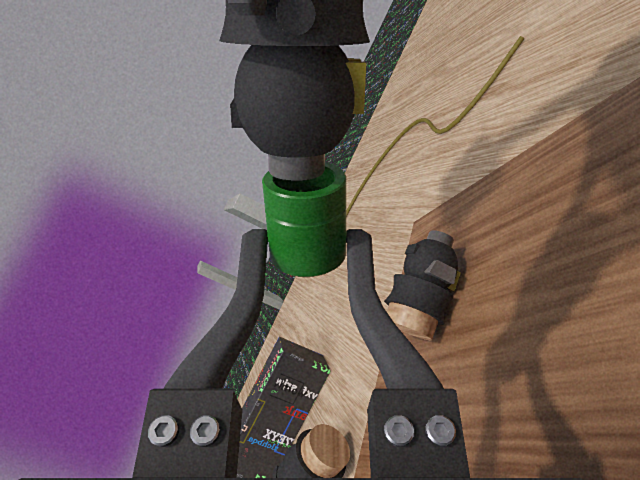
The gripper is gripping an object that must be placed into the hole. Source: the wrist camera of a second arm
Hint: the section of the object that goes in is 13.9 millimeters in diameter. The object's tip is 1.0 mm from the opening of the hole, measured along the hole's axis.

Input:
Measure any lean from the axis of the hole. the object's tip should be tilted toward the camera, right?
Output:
no

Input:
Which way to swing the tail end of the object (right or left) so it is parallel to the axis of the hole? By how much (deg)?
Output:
2.4 degrees left

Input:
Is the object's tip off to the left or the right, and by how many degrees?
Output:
The left, 2.4°

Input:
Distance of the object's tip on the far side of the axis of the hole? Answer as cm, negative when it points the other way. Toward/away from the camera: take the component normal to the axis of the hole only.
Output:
0.1

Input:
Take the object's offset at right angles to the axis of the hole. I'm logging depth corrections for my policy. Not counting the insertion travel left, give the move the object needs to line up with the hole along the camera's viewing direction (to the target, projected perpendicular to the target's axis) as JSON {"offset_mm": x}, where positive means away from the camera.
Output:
{"offset_mm": -1}

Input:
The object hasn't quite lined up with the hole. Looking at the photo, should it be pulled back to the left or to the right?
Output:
It should be pulled back to the right.

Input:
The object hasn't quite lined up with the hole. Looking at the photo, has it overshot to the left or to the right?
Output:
It has overshot to the left.

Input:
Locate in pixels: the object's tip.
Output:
[296, 171]

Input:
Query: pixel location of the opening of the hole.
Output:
[304, 177]

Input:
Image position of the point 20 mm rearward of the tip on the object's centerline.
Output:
[295, 88]

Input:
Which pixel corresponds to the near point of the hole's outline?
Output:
[305, 191]

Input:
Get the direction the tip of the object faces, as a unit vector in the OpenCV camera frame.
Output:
[-0.01, 0.90, 0.44]

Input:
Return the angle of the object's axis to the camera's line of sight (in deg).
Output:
72.2

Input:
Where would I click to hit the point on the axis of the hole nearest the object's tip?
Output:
[304, 173]

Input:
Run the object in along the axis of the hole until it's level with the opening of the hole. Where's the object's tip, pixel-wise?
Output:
[296, 175]

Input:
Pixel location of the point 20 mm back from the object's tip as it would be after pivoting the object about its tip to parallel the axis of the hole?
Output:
[292, 90]
